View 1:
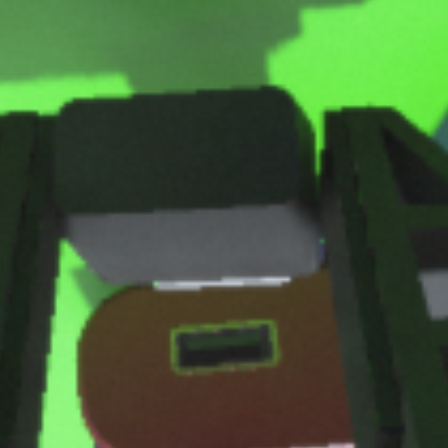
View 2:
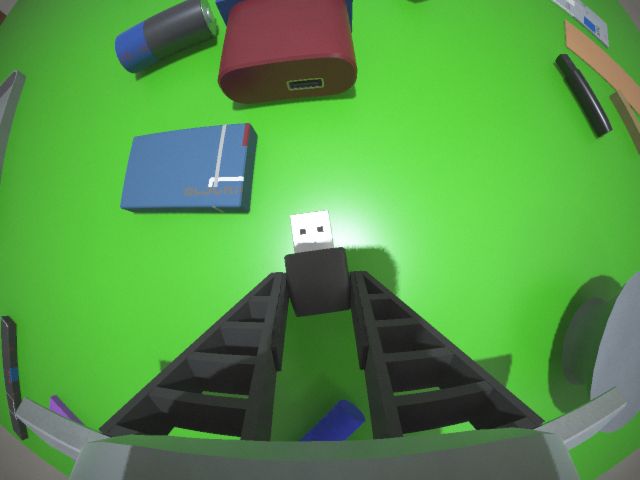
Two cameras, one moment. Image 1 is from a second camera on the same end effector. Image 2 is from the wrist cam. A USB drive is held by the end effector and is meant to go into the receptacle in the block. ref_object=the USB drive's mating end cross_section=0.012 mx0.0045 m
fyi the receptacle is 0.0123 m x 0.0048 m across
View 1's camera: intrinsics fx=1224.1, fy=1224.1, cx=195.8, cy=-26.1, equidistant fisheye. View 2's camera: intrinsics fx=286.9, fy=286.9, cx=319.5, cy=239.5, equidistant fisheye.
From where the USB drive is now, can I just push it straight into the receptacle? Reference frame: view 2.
Not yet. Tilt the USB drive's rear end 5° to the left, pivoting on its tip. Twist it 4° anticlockwise, as seen from its rear end. Shift the USB drive 0.6 mm to the right and 2.0 mm away from the viewer. Then push it straight in.
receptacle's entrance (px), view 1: (224, 347)
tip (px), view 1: (222, 262)
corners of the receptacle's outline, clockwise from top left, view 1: (175, 333), (270, 324), (274, 360), (178, 369)
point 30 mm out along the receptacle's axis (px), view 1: (220, 293)
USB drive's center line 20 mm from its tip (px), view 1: (194, 197)
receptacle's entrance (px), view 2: (305, 84)
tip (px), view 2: (309, 213)
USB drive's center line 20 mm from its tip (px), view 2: (318, 277)
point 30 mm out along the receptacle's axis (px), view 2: (308, 154)
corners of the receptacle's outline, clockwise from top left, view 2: (288, 82), (321, 78), (322, 86), (290, 89)
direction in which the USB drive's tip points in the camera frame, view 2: [-0.14, -0.98, 0.12]
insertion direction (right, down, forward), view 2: [-0.05, -0.99, 0.11]
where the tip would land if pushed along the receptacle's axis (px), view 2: (303, 81)
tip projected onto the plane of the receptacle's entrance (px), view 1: (229, 362)
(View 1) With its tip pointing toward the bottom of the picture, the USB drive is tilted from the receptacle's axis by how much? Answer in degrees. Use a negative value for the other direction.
-1
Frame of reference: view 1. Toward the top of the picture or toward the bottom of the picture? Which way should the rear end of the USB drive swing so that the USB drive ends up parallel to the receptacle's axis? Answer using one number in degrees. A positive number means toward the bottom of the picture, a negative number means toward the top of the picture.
-1
